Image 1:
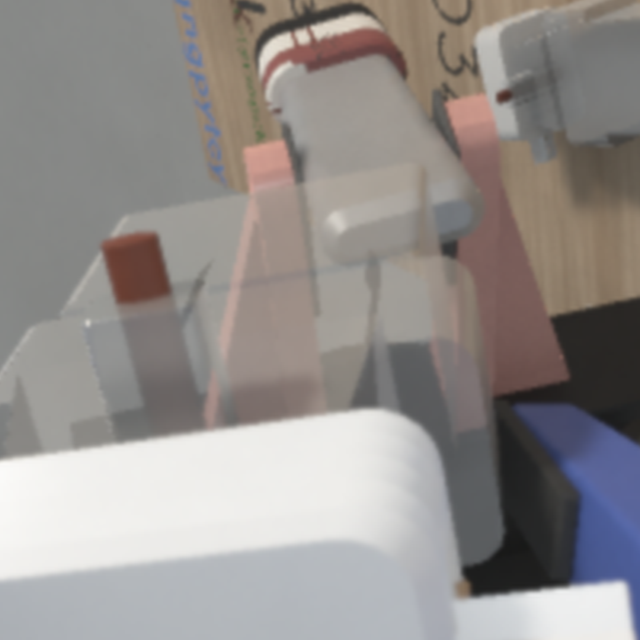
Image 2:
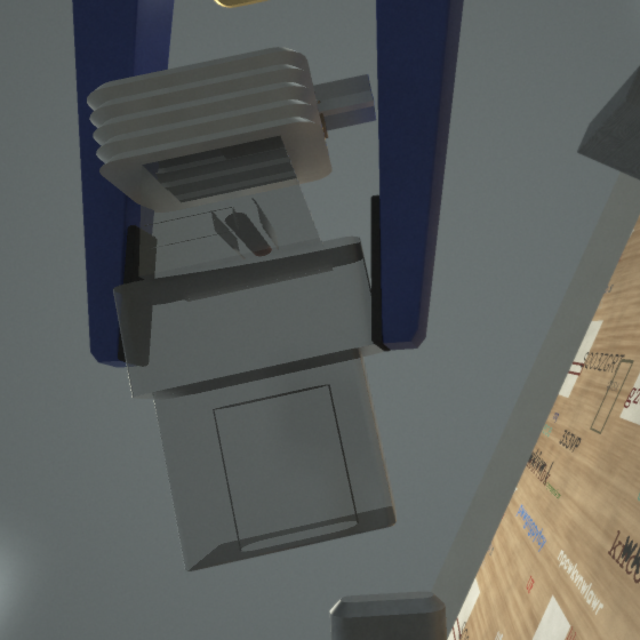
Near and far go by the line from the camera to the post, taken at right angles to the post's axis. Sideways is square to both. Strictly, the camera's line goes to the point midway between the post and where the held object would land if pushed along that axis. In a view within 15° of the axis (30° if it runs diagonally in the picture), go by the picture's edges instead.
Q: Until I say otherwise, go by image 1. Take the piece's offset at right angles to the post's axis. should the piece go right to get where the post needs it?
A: yes

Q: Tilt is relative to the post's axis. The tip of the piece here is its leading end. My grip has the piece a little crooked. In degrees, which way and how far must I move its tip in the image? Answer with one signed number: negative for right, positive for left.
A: 9°

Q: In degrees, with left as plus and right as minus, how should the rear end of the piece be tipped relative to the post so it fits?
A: -9°

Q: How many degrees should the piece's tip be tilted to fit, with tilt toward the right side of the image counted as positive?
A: -9°

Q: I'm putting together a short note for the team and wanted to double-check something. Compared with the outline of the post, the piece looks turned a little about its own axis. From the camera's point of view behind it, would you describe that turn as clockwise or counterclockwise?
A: Clockwise

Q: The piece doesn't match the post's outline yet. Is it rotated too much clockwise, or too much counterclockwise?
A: It's rotated too much clockwise.

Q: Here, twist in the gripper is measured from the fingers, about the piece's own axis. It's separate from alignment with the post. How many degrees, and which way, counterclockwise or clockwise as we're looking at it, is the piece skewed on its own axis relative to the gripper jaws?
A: 14 degrees counterclockwise

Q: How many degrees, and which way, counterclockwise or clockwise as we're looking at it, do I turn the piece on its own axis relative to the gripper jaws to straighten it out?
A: 14 degrees clockwise

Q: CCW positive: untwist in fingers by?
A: -14°
